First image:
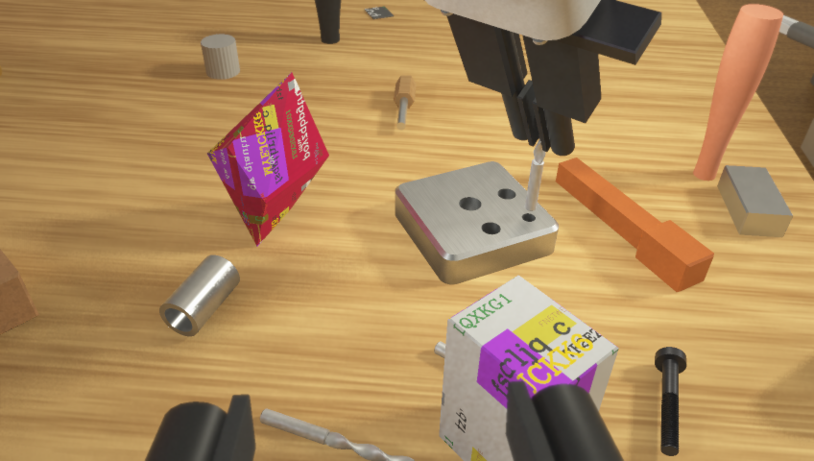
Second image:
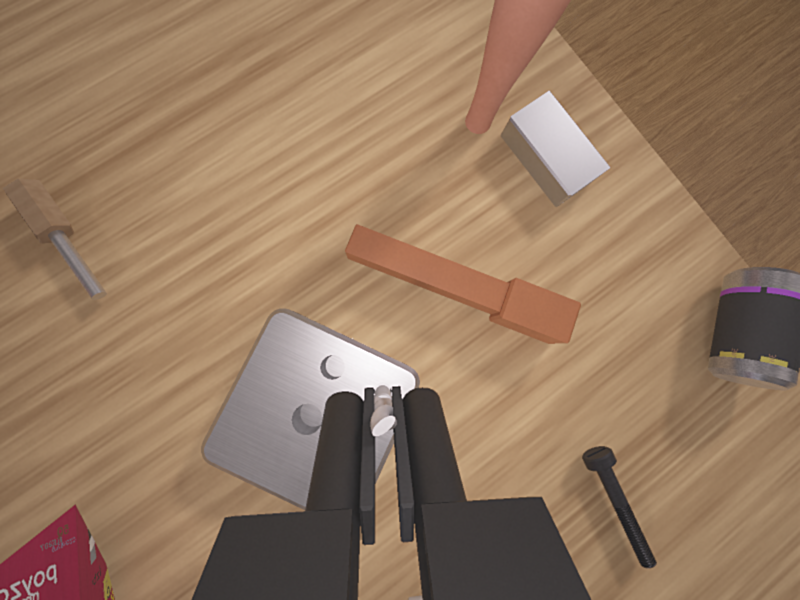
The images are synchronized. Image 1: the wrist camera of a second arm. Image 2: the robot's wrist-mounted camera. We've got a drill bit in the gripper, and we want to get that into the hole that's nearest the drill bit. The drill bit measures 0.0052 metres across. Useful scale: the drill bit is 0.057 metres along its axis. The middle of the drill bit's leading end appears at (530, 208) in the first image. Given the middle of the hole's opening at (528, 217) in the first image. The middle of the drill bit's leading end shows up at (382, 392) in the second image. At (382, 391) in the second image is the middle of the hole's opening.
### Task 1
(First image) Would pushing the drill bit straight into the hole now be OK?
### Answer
Yes. It's lined up and straight, so guide it straight in.
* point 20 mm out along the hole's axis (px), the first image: (534, 181)
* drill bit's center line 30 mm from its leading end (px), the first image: (539, 152)
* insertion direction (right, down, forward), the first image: [-0.02, 0.77, 0.64]
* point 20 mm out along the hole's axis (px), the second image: (382, 398)
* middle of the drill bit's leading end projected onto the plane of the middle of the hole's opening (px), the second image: (382, 390)
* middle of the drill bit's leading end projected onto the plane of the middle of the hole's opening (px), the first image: (528, 217)
